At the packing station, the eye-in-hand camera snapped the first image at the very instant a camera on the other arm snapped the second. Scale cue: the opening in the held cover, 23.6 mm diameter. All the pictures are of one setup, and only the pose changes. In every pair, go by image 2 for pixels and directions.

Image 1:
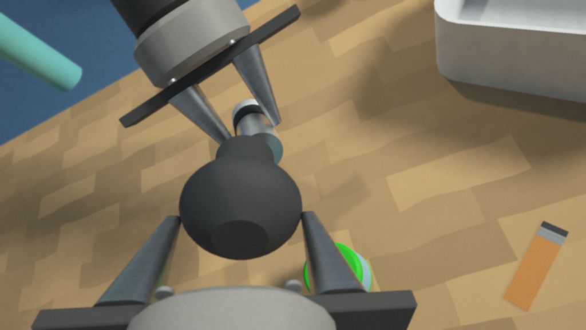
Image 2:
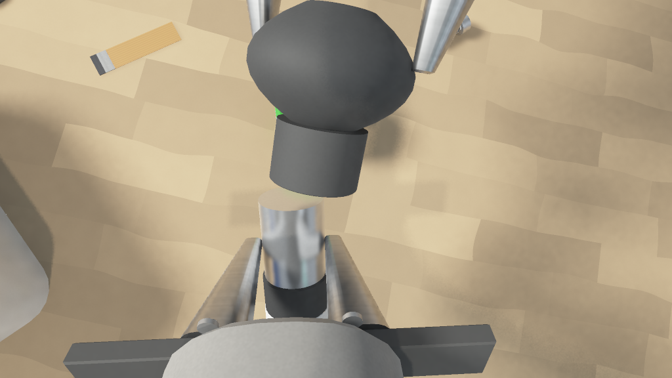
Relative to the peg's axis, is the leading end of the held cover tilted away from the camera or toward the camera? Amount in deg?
Toward, 2°

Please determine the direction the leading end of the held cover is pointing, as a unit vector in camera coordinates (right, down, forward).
[-0.17, 0.94, 0.30]

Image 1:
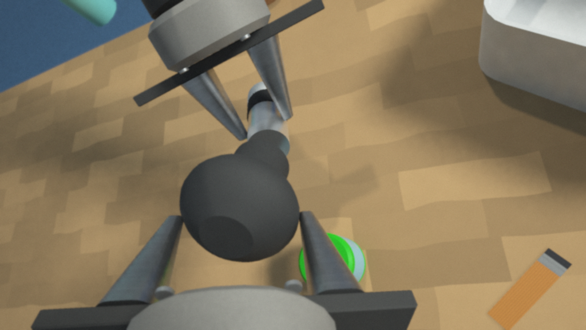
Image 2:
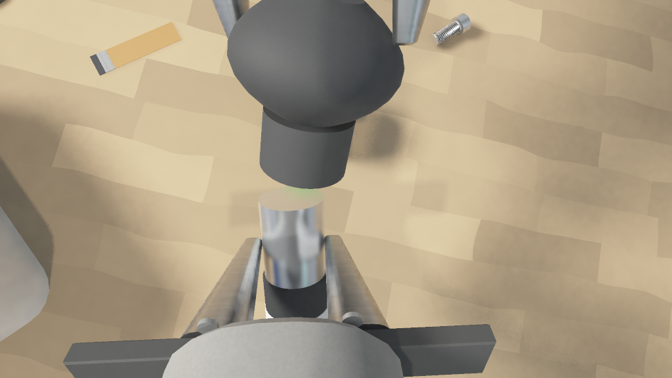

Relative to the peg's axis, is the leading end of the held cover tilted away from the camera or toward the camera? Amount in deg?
Away, 13°

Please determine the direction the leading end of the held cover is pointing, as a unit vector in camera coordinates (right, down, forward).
[-0.16, 0.82, 0.54]

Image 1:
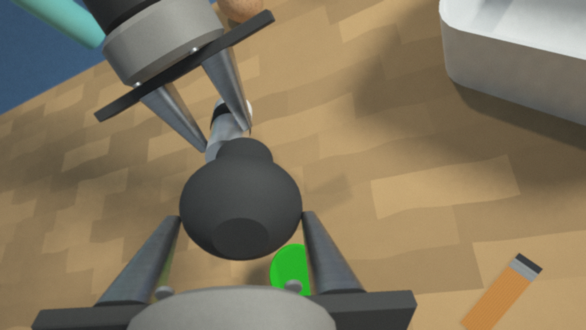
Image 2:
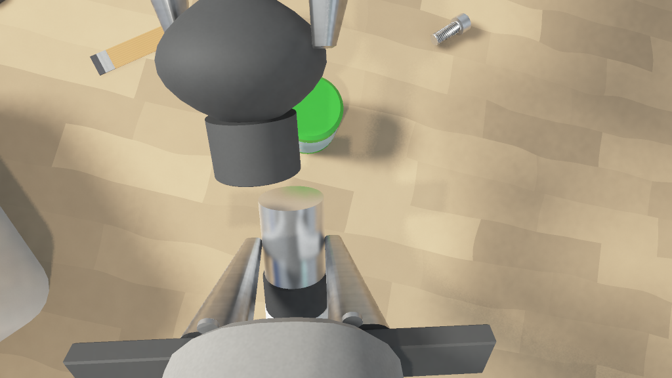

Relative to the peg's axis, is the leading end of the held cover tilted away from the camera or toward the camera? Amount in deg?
Away, 2°

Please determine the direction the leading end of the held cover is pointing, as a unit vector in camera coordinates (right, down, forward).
[0.04, 0.92, 0.39]

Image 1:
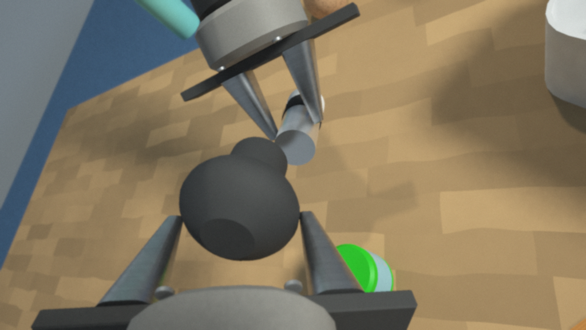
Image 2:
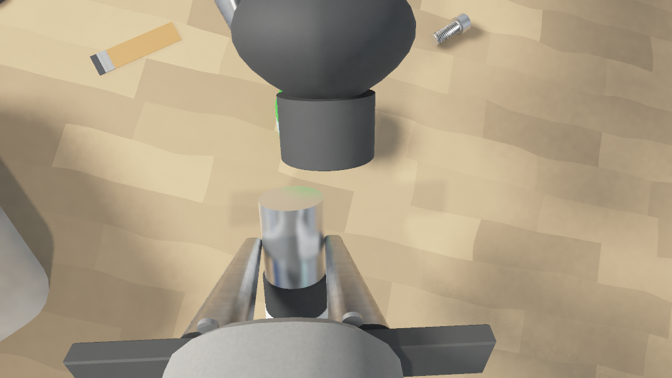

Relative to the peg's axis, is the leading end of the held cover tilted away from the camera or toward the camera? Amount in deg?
Away, 1°

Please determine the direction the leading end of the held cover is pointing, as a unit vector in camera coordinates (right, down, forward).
[0.02, 0.93, 0.38]
